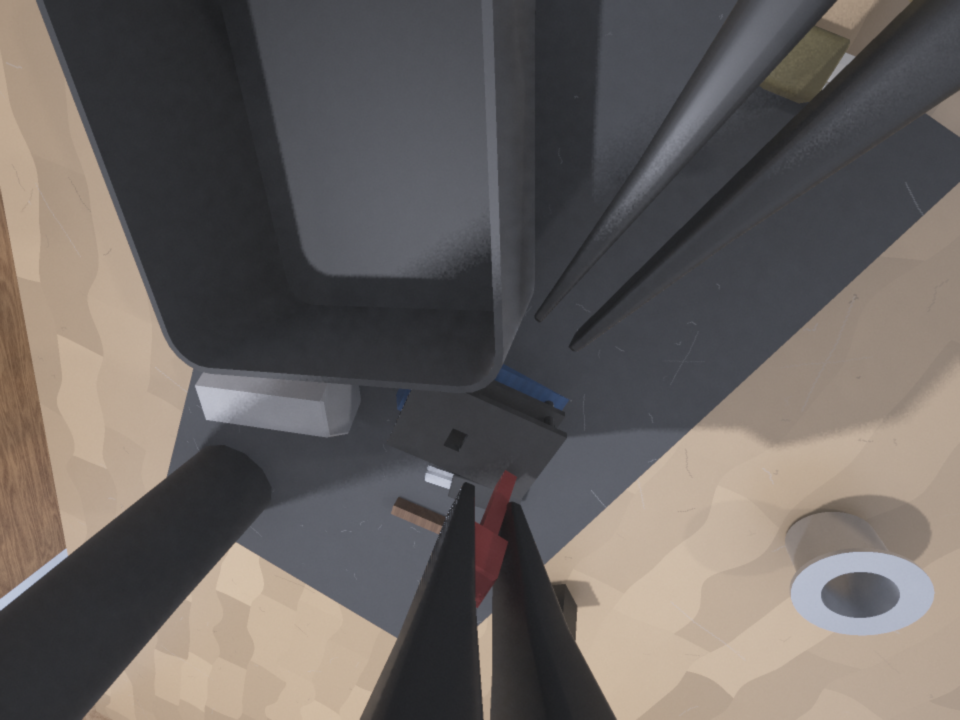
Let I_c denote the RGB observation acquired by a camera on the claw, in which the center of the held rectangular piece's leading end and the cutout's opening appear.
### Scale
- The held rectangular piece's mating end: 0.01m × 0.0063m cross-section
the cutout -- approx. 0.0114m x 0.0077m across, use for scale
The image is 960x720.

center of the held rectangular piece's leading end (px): (506, 481)
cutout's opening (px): (455, 440)
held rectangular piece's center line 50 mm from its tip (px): (481, 547)
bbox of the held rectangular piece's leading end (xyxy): [495, 469, 517, 493]
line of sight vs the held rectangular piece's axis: 30°
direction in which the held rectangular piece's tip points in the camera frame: [0.22, -0.22, 0.95]
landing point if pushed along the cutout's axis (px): (506, 477)
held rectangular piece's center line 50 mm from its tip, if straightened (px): (497, 579)

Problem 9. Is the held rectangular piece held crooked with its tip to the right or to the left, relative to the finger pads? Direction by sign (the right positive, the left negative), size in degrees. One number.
14

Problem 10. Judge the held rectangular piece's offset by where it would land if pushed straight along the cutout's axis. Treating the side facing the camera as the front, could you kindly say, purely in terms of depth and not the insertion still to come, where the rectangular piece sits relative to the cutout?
Behind it

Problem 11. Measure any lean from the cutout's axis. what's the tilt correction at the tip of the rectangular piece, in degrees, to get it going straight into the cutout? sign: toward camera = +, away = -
+16°

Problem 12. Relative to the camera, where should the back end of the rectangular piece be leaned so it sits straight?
Away from the camera
